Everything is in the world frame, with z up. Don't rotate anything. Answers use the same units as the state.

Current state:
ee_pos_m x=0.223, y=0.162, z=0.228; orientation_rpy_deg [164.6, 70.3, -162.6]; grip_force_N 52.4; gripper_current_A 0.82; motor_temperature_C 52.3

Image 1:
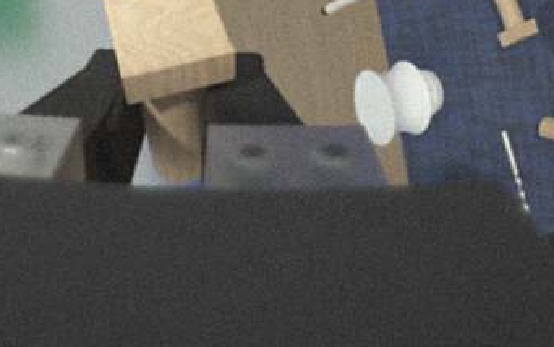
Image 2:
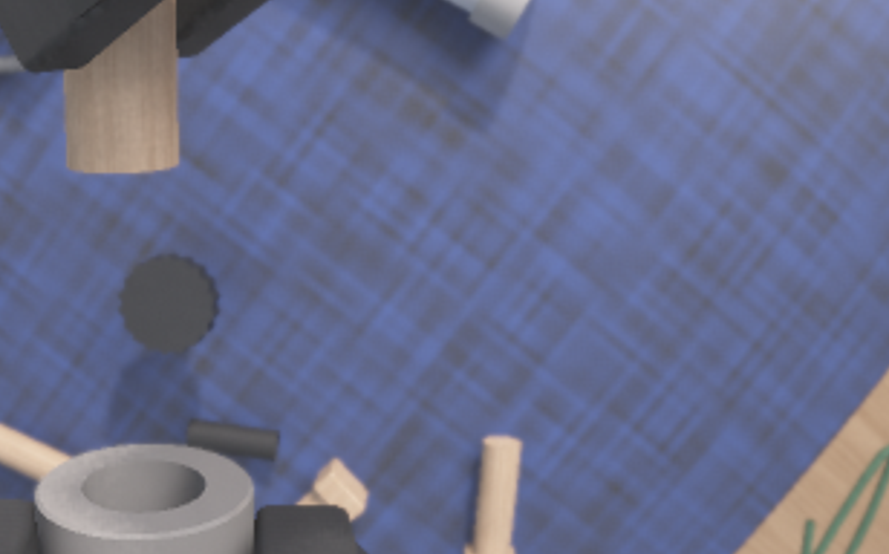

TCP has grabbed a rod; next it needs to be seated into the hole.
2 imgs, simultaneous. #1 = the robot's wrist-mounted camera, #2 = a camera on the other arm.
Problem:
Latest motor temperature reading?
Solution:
52.3 C
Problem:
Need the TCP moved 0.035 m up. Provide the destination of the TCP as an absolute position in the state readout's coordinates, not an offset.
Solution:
x=0.223, y=0.162, z=0.263
